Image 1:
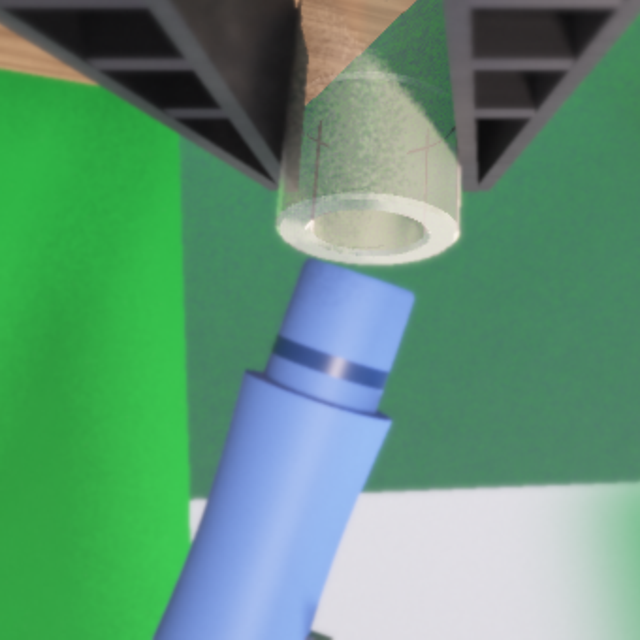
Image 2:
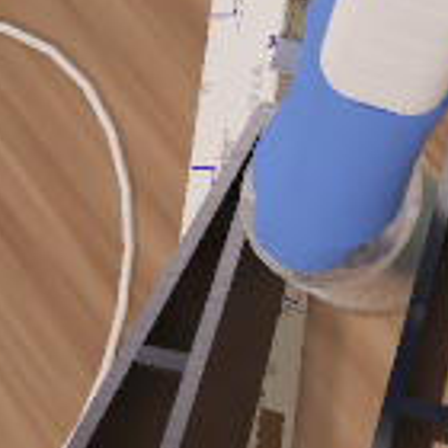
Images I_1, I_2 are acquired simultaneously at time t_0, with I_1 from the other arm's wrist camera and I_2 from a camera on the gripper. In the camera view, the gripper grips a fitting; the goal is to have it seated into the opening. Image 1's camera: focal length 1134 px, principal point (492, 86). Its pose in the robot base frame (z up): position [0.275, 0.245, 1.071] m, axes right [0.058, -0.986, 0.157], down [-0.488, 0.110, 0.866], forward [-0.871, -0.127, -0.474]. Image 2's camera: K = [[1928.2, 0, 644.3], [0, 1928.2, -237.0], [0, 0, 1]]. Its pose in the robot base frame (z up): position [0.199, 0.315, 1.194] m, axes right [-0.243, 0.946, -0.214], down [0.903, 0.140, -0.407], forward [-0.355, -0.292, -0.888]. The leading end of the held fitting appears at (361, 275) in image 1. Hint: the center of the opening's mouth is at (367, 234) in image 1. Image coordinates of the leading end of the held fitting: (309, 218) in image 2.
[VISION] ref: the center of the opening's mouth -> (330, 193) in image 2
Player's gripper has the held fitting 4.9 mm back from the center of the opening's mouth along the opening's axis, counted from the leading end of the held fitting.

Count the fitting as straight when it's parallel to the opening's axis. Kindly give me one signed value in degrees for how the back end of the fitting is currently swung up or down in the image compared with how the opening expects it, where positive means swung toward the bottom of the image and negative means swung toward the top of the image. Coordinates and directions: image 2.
-12°
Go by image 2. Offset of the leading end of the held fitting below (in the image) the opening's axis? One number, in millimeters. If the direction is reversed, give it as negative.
+3.0
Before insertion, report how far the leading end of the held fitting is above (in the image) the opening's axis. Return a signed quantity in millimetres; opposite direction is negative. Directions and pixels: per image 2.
-3.0
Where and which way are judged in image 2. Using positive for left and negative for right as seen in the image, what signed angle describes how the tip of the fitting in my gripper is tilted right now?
21°
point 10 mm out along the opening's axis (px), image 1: (361, 344)
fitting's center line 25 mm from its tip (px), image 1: (255, 574)
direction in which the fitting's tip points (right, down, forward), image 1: [0.32, -0.93, 0.21]
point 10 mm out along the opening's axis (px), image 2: (304, 172)
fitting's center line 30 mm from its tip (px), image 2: (377, 72)
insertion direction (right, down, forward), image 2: [0.06, 0.38, 0.92]
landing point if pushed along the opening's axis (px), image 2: (321, 227)
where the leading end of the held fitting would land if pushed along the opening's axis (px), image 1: (364, 221)
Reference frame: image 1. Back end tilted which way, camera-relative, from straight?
Away from the camera.
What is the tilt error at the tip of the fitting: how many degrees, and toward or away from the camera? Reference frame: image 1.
19° toward the camera
